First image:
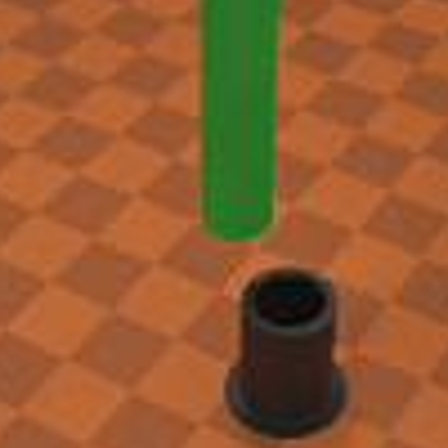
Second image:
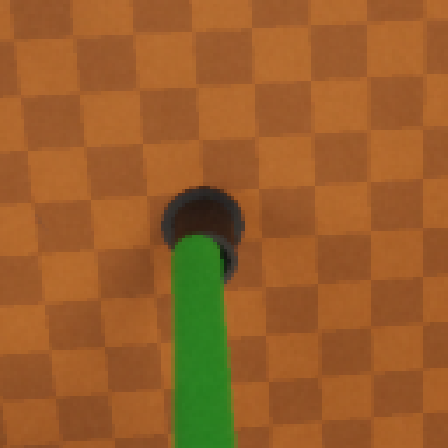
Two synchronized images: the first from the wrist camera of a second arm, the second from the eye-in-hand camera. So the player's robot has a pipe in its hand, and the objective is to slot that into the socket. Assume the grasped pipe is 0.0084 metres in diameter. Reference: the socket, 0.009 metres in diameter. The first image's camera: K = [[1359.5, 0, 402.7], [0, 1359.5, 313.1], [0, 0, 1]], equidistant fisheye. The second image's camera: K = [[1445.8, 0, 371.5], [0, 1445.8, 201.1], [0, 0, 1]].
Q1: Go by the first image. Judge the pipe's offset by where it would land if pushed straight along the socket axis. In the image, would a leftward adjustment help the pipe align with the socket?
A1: No
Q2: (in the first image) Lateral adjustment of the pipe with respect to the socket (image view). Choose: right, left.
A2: Right
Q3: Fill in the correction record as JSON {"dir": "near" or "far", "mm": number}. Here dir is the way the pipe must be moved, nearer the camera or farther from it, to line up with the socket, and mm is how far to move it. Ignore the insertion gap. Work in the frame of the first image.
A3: {"dir": "near", "mm": 2}
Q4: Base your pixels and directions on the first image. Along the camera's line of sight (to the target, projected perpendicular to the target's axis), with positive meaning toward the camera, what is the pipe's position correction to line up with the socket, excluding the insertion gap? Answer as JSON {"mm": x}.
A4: {"mm": 2}
